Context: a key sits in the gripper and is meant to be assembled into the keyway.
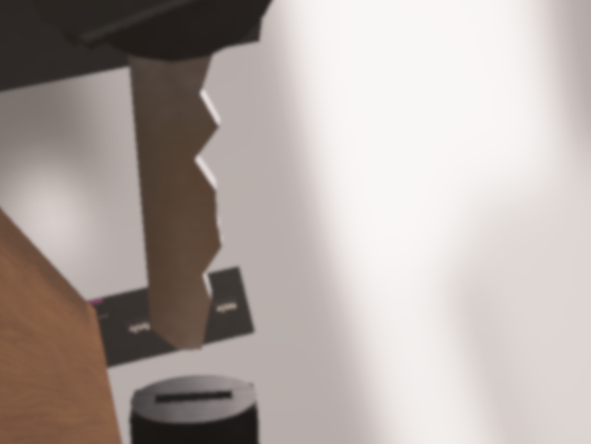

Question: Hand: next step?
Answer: Tilt the key's rear end 20° farther from the camera, pivoting on its tip. Shift the key 2.3 mm farther from the camera. Then slide it straight in.

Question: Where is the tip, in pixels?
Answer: (190, 344)

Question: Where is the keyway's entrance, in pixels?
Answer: (193, 397)

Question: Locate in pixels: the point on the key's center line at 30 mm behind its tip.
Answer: (174, 64)

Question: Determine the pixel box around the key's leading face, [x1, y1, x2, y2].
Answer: [179, 338, 201, 350]

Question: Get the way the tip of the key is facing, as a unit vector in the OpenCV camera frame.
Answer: [-0.01, 0.85, 0.52]

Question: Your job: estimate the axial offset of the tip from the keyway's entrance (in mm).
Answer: 6.7 mm

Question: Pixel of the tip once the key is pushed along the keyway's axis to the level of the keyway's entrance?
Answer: (193, 405)
